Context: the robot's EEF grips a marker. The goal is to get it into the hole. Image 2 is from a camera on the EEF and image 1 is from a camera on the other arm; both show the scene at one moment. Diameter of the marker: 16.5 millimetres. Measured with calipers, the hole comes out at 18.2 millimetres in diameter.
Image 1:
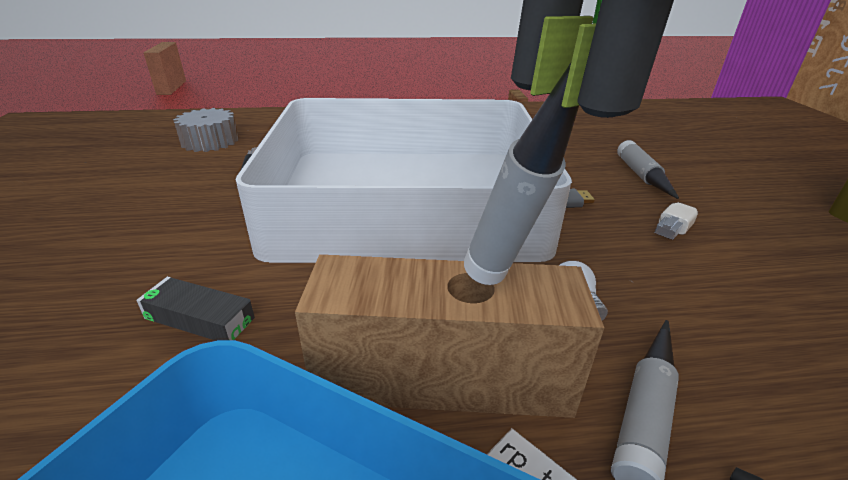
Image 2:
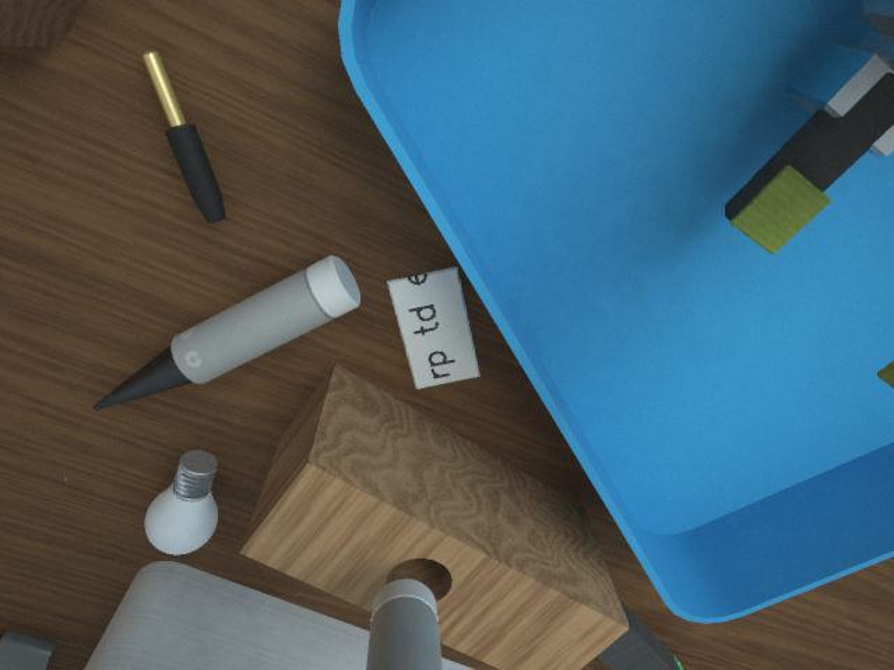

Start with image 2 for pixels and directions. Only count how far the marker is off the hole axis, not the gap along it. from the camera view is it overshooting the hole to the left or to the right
to the left
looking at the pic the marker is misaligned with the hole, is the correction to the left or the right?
to the right
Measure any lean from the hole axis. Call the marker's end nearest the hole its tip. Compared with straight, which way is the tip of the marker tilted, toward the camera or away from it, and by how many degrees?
Away from the camera, 19°
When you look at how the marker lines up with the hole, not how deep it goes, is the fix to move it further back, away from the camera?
Yes
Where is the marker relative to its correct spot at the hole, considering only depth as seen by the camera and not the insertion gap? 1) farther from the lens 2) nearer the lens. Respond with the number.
2
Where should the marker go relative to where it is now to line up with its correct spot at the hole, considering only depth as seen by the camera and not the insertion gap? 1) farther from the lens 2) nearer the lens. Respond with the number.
1
